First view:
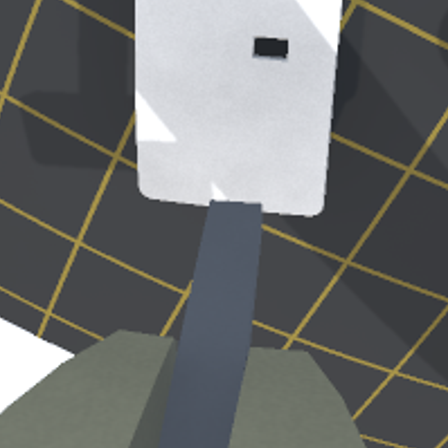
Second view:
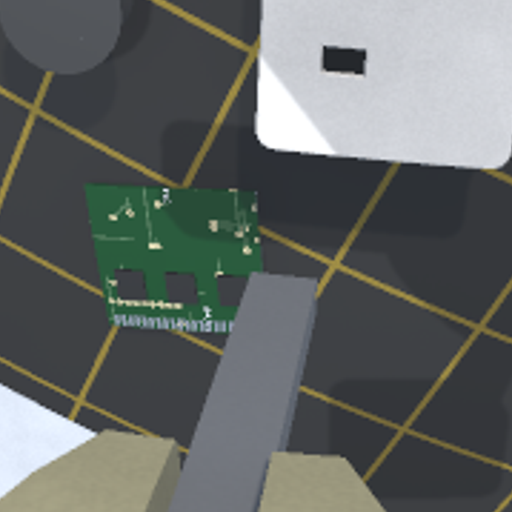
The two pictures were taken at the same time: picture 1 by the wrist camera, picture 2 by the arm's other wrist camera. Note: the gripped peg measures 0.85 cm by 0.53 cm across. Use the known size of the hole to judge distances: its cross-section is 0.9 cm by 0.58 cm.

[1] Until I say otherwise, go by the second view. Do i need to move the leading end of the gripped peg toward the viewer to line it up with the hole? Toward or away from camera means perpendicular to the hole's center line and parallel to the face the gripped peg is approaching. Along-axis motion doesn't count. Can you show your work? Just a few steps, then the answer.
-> The second view: leading end at (284, 292), hole at (343, 62)
The first view: leading end at (236, 214), hole at (270, 48)
Let g be the gap along the axis, d the offset away from the second view's camera, and s the offset to the right in the second view
s ≈ -1.3 mm
In the second view it looks 31.2 mm out along the axis: 0.36 g + 0.93 d + 0.01 s = 31.2
In the first view it looks 28.3 mm out along the axis: 0.38 g - 0.92 d + 0.04 s = 28.3
Solving: g = 80.5 mm, d = 2.4 mm
=> Yes
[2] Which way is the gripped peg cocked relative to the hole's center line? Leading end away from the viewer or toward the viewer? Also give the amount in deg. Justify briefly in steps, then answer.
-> If it were straight, the gripped peg would be seen about 36° from end-on
It's seen about 35° from end-on
Its tail end leans 36 - 35 = 1° toward the viewer, so its leading end points away from the viewer
=> Away, 1 degree
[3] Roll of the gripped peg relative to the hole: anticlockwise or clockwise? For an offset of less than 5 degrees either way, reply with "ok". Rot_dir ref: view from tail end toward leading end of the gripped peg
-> ok
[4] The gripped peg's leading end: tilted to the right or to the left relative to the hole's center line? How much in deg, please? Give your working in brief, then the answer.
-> Leading end at (284, 292)
30 mm back along its center line: (240, 446)
If it were straight, that would be at (249, 451)
The difference has a component of 9.8 px to the left
At about 9.8 px/mm, that's 9.8 / 9.8 = 1.0 mm
Its tail end leans asin(1.0 / 30) = 2° that way, so its leading end points to the right
=> Right, 2 degrees
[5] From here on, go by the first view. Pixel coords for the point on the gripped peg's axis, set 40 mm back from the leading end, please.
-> (208, 398)
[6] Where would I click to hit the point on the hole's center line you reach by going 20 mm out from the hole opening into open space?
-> (262, 79)
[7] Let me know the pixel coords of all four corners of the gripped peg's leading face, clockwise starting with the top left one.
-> (210, 199), (262, 203), (262, 229), (211, 225)
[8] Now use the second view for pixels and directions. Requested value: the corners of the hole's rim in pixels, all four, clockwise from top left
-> (322, 46), (366, 50), (363, 77), (320, 72)
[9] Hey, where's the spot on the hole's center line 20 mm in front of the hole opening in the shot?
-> (335, 99)
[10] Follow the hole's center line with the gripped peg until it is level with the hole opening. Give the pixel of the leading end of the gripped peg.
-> (334, 72)
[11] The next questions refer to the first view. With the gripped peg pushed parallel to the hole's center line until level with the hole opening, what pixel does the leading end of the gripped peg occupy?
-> (277, 40)
